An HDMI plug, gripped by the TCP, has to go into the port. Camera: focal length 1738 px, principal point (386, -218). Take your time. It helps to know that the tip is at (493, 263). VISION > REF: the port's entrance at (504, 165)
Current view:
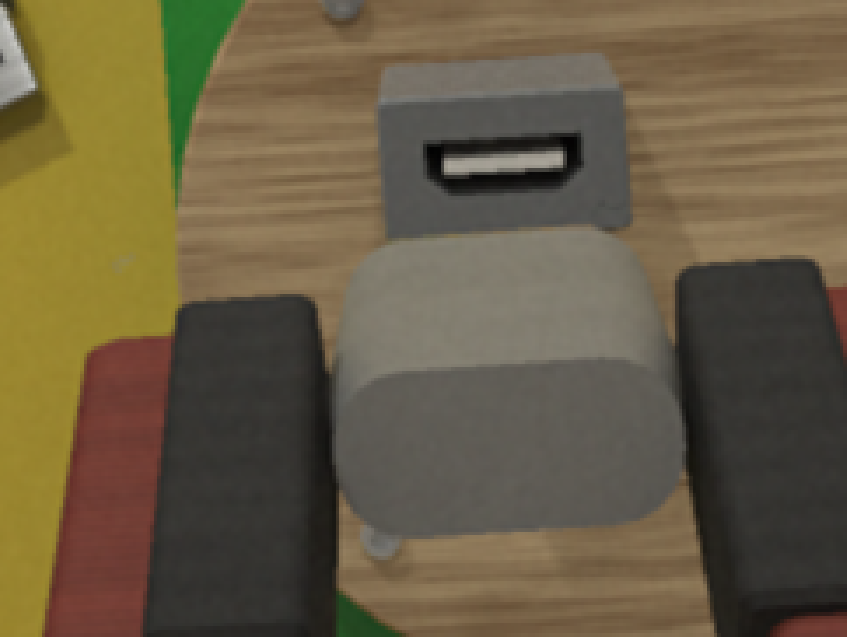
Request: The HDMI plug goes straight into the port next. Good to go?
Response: Not yet. Move the HDMI plug 2.1 mm right and 3.4 mm toward the bottom of the picture. Then push it straight in.
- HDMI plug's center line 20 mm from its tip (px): (502, 366)
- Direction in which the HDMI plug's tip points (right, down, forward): [0.04, -0.02, 1.00]
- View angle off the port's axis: 13.8°
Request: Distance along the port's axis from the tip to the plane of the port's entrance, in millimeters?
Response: Unclear when looking along the axis: probably 35 to 53 mm. A side view would help.
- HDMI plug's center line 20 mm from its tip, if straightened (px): (502, 366)
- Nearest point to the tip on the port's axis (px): (523, 312)
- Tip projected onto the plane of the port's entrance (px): (482, 128)
